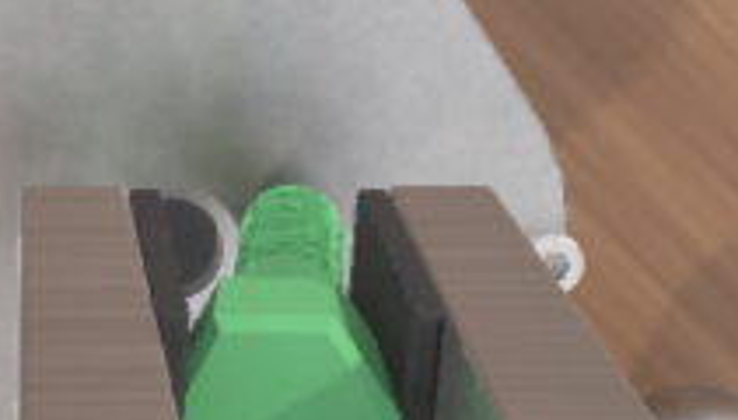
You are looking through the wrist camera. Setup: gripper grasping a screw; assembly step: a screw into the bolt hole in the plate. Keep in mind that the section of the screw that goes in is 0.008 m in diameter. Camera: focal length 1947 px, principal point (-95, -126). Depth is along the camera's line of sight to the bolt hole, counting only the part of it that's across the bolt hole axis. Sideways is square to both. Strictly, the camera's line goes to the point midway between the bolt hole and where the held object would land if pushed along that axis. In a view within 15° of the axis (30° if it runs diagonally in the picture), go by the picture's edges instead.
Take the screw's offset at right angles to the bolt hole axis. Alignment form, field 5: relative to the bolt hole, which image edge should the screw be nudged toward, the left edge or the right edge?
Left edge

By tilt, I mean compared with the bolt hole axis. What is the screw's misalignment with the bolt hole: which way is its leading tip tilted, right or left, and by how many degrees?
Right, 11 degrees

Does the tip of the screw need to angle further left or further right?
Further left

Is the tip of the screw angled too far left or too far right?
Too far right
